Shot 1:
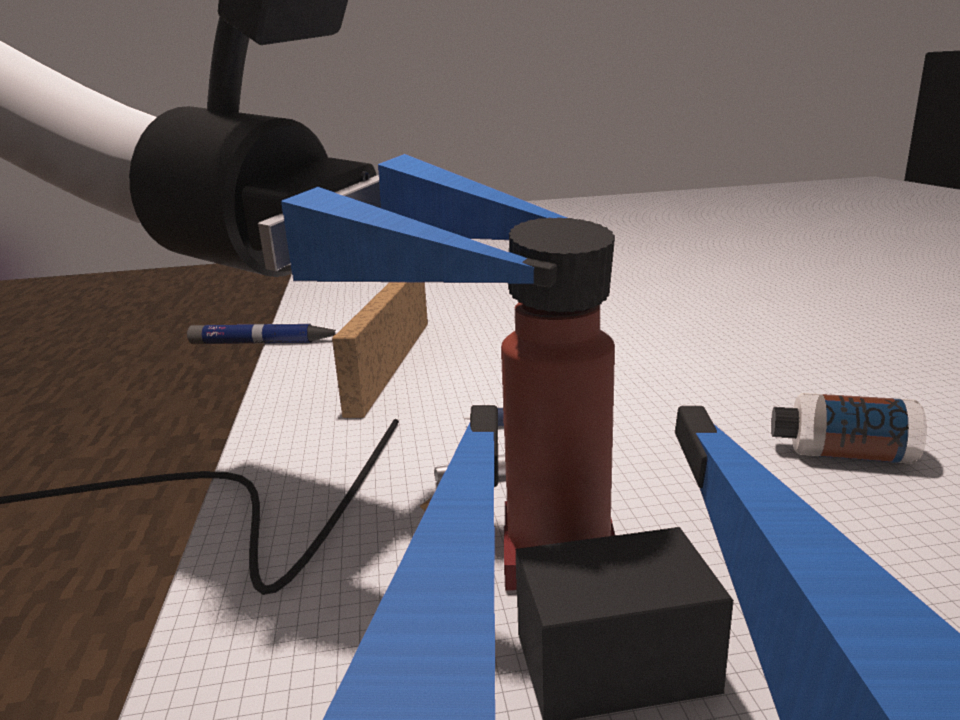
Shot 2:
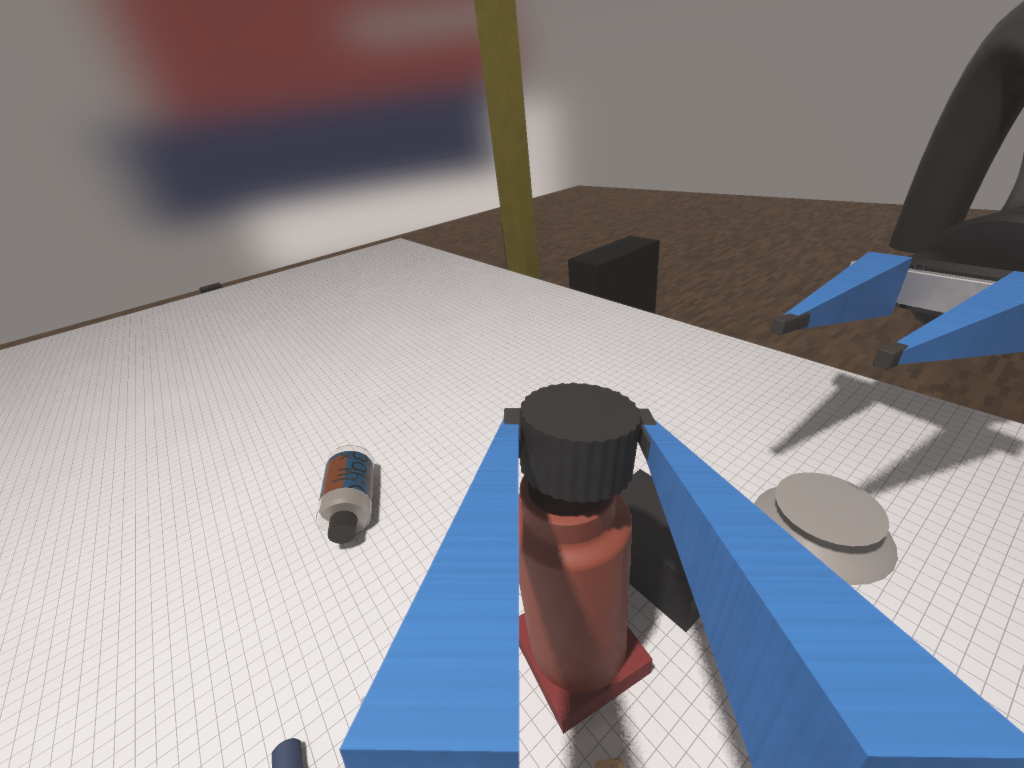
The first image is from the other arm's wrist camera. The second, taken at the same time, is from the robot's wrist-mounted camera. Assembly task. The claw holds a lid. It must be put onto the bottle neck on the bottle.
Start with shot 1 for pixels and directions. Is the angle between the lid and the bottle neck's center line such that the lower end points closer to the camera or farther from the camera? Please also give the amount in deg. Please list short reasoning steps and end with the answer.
If it were straight, the lid would be seen about 75° from end-on
It's seen about 66° from end-on
Its top leans 75 - 66 = 9° closer to the camera, so its lower end points farther from the camera
Final answer: farther, 9°
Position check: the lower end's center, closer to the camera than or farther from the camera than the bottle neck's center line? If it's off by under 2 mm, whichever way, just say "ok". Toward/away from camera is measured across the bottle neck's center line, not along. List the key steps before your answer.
Shot 1: lower end at (558, 290), bottle neck at (557, 305)
Shot 2: lower end at (575, 464), bottle neck at (566, 485)
Let g be the gap along the axis, d the offset away from shot 1's camera, and s the offset to the right in shot 1
s ≈ 0.6 mm
In shot 1 it looks 5.7 mm out along the axis: 0.96 g + 0.29 d = 5.7
In shot 2 it looks 3.5 mm across the axis (right is positive): -0.9 d - 0.44 s = 3.5
Solving: g = 7.2 mm, d = -4.2 mm
Final answer: closer
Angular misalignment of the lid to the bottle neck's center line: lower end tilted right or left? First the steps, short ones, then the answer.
Lower end at (558, 290)
20 mm back along its center line: (561, 239)
If it were straight, that would be at (558, 237)
The difference has a component of 3.2 px right
At about 2.75 px/mm, that's 3.2 / 2.75 = 1.2 mm
Its top leans asin(1.2 / 20) = 3° that way, so its lower end points left
Final answer: left
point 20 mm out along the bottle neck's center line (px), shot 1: (556, 254)
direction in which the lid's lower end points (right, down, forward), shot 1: [0.00, 0.86, 0.51]
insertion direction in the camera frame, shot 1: [0.05, 0.93, 0.37]
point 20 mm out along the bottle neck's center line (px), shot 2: (563, 441)
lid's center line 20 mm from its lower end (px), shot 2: (579, 414)
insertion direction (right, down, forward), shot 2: [0.12, 0.84, 0.54]
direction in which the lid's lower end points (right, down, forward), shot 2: [0.00, 0.90, 0.44]
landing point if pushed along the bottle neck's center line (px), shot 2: (576, 479)
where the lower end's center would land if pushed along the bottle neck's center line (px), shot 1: (558, 308)
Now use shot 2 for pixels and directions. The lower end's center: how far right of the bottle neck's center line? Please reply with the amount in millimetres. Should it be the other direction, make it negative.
3.5
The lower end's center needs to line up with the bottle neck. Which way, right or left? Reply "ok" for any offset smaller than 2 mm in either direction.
left
